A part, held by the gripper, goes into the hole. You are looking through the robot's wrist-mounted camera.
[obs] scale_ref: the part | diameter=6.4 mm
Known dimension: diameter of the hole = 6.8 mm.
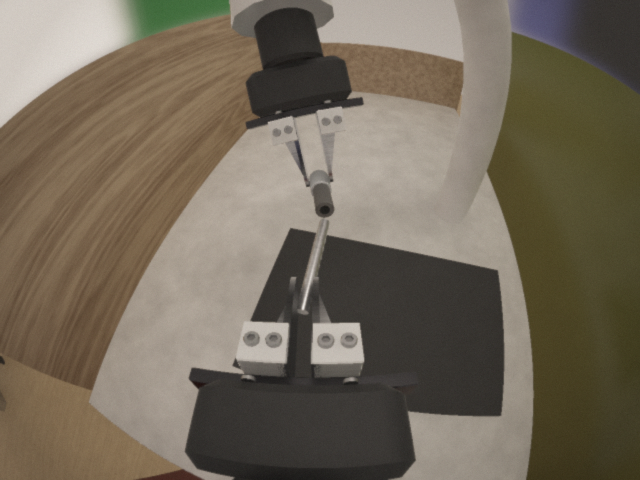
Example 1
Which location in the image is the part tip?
(324, 222)

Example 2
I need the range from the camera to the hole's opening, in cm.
16.6 cm

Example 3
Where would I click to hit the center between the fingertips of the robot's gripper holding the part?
(305, 285)

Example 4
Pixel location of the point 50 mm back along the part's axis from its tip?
(306, 295)

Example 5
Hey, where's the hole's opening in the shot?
(324, 210)

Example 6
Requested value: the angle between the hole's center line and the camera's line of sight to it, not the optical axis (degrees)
33°

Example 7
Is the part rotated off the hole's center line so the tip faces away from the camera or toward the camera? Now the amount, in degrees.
Toward, 10°

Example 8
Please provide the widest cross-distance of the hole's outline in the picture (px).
10 px

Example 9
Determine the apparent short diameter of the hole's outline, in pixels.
9 px

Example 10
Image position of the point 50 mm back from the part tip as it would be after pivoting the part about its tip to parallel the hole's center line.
(335, 284)

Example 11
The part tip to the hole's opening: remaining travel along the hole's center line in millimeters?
11.8 mm

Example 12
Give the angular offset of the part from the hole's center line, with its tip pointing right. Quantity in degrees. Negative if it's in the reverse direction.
+18

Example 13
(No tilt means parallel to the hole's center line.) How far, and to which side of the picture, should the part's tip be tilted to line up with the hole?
18° to the left

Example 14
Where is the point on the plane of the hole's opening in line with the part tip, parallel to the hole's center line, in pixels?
(322, 211)

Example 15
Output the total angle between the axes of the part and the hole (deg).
21°

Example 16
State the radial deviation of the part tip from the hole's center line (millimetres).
1.8 mm
